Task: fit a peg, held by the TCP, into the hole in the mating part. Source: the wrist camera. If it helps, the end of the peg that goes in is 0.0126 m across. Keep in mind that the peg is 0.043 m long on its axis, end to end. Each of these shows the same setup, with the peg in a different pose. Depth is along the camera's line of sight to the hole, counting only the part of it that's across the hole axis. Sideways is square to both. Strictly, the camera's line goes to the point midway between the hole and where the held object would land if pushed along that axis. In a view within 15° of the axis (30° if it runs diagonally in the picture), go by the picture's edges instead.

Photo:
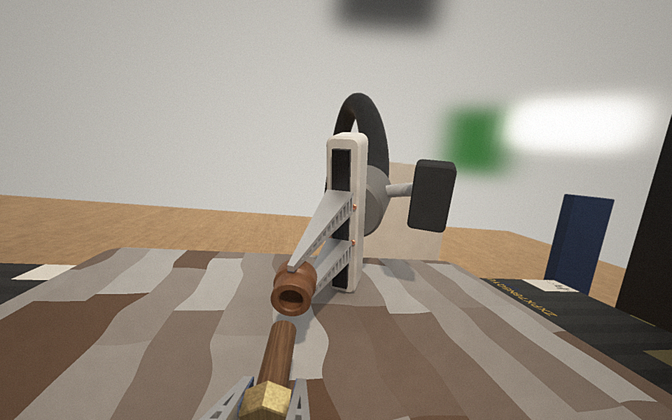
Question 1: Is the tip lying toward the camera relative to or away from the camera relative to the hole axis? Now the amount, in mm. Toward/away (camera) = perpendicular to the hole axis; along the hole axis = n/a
away, 4 mm
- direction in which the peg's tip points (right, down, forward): [-0.01, -0.37, 0.93]

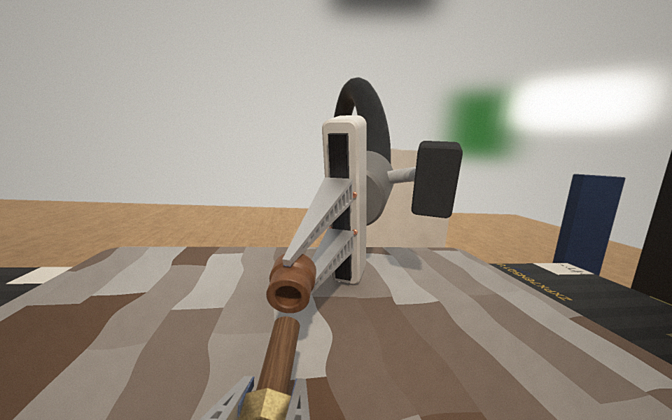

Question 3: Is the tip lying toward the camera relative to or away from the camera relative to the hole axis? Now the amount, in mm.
away, 8 mm

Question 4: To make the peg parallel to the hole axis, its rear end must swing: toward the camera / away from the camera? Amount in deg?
toward, 7°
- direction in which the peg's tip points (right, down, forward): [0.04, -0.52, 0.85]

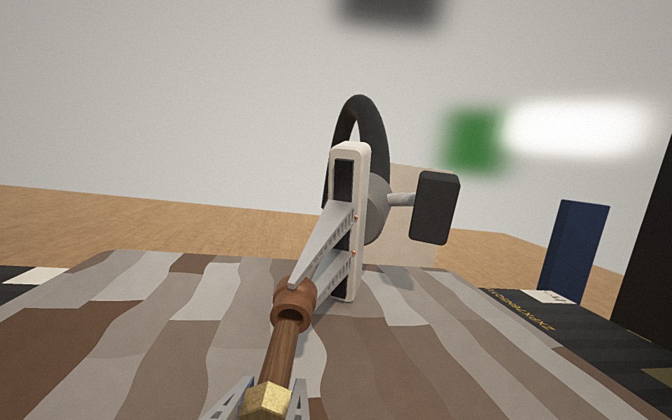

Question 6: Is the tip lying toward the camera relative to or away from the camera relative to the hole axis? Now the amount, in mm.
toward, 3 mm

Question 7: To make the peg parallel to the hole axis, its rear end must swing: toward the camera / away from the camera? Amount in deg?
0°
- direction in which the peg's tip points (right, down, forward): [0.02, -0.38, 0.92]

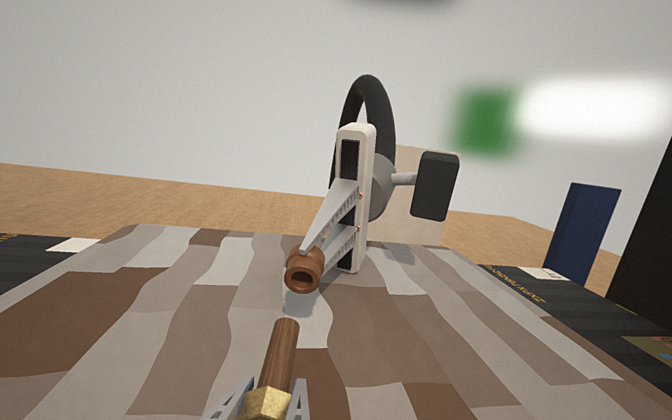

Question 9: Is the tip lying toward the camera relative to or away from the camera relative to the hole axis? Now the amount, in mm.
toward, 2 mm

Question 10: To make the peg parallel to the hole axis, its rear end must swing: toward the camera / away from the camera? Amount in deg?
toward, 2°
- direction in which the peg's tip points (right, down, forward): [0.04, -0.48, 0.88]

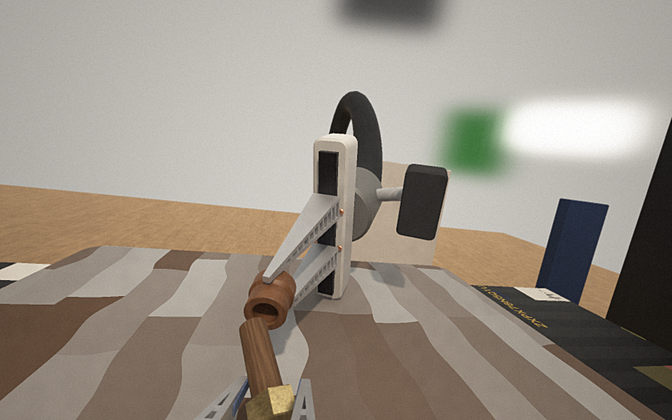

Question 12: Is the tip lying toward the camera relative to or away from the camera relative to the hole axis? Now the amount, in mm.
0 mm

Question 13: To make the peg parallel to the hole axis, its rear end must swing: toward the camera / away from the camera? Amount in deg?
toward, 2°
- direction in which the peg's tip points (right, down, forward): [-0.42, -0.53, 0.74]

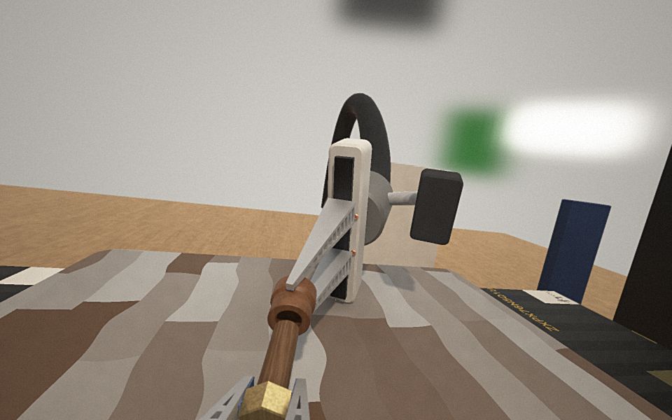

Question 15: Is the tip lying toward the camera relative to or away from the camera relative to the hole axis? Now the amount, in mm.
0 mm

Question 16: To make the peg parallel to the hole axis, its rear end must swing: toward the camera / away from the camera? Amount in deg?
0°
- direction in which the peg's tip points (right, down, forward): [0.02, -0.38, 0.92]
